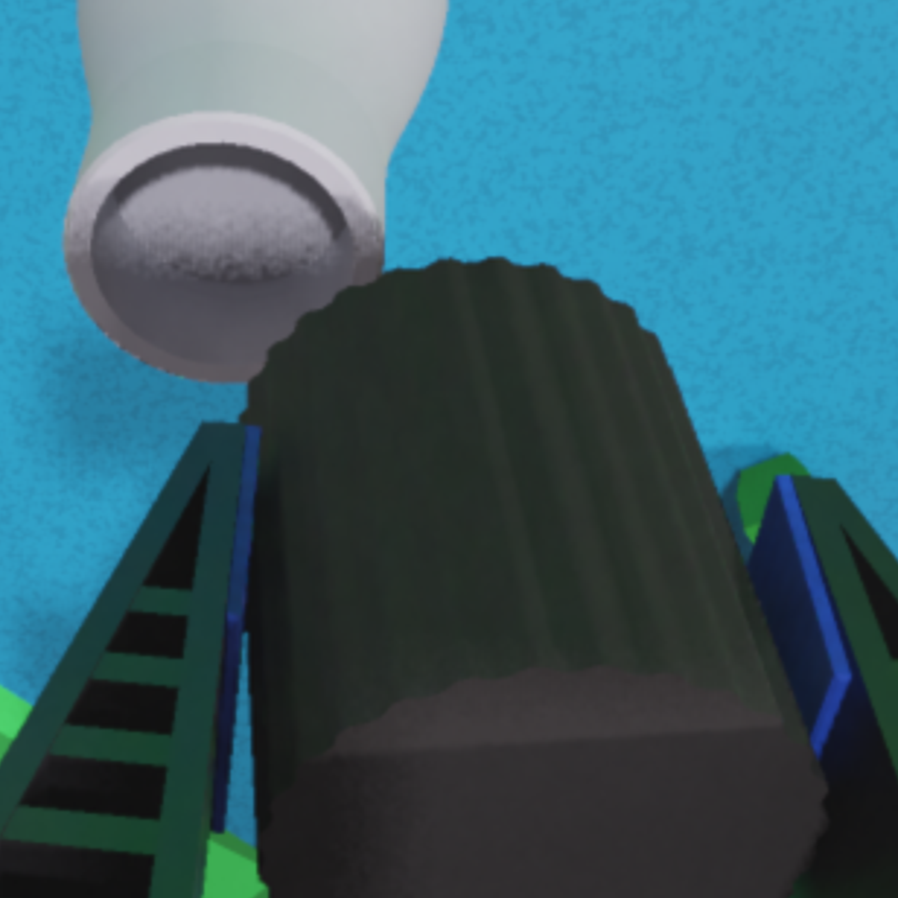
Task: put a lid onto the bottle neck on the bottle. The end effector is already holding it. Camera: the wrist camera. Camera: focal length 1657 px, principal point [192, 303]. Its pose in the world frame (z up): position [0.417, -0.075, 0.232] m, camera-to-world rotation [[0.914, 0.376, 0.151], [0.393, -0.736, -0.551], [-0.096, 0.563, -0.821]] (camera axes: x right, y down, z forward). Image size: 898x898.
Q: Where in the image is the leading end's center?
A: [455, 432]
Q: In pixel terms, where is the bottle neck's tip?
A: [221, 258]
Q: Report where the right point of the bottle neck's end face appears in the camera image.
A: [377, 265]
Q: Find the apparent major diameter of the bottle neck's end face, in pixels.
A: 310
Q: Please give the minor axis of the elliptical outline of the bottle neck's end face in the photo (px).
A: 259
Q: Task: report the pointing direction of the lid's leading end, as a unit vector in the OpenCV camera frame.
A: [-0.01, -0.61, 0.79]
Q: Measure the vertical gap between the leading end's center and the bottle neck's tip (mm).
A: 12
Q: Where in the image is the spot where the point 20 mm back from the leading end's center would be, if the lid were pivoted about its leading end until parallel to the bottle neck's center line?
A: [467, 664]
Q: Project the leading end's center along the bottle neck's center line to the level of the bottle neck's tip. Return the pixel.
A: [449, 323]
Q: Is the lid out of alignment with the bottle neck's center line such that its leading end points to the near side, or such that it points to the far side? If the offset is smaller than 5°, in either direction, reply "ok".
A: ok
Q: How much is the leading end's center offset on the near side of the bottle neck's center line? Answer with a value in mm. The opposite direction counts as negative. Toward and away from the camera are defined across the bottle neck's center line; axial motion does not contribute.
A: -5
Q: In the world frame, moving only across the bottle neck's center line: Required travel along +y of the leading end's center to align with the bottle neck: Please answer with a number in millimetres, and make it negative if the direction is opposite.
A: -2
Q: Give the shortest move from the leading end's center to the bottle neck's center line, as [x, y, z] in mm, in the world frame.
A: [-16.4, -2.3, 0.0]
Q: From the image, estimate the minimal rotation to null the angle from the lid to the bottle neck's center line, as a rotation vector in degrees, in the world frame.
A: [-1, -7, 0]
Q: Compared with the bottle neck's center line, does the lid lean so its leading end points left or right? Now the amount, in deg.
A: 6° left
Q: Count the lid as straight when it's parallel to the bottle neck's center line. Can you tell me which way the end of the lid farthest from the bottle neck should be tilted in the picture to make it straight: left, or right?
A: Left
